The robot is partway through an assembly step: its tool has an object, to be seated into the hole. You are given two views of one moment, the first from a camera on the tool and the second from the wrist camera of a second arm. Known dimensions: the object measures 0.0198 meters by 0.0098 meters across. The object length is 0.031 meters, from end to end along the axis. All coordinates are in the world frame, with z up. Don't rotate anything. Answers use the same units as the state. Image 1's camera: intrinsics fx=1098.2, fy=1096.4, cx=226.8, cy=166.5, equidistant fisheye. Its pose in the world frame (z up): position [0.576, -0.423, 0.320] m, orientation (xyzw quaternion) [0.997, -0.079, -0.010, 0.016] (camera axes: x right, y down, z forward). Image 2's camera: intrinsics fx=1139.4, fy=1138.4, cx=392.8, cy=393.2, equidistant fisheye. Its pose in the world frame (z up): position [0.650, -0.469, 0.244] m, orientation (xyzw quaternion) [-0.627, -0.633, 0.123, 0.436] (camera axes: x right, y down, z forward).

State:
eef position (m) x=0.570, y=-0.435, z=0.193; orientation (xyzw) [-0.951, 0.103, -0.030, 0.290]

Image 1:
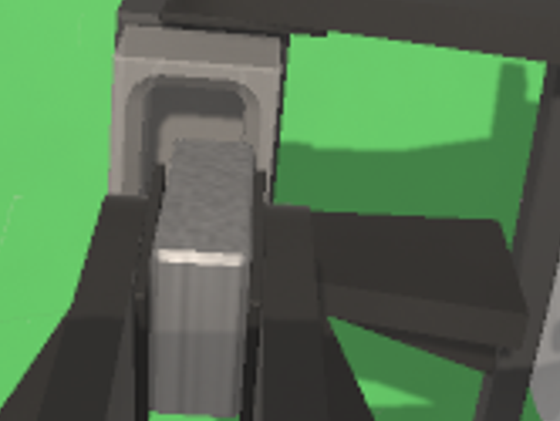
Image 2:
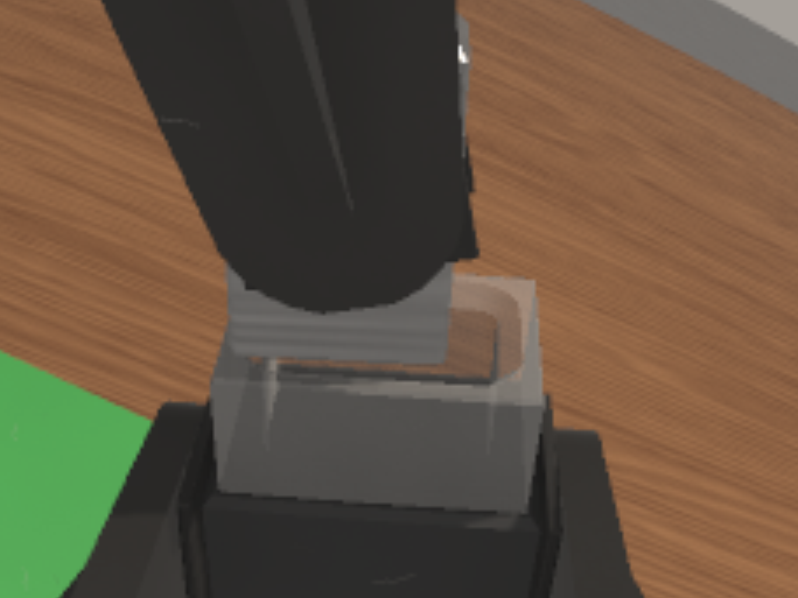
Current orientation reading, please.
[-0.951, 0.103, -0.030, 0.290]

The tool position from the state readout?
x=0.570, y=-0.435, z=0.193
